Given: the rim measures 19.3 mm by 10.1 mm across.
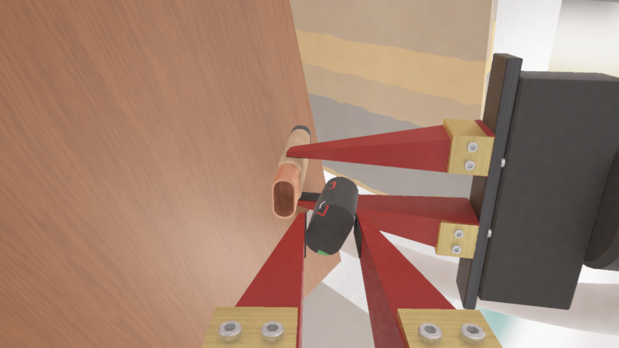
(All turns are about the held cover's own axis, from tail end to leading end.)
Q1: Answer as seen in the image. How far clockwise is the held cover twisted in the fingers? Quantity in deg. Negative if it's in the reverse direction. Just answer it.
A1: 22
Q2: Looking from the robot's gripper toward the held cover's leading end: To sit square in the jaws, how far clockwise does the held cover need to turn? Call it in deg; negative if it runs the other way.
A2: -22
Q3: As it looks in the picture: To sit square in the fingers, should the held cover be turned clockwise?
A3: No
